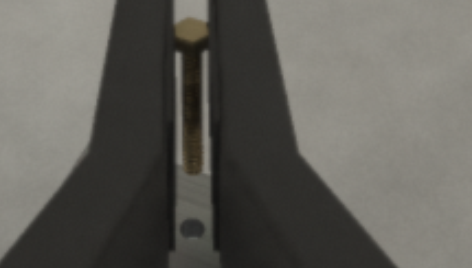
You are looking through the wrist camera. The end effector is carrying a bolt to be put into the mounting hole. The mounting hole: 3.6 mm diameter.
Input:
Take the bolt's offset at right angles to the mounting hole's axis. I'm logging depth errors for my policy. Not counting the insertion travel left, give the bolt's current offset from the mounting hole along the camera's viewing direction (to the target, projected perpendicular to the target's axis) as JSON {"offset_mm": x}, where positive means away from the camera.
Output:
{"offset_mm": 3.5}

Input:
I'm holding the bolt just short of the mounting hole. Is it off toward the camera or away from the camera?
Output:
It's off away from the camera.

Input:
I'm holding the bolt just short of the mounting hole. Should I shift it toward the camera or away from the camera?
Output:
I should shift it toward the camera.
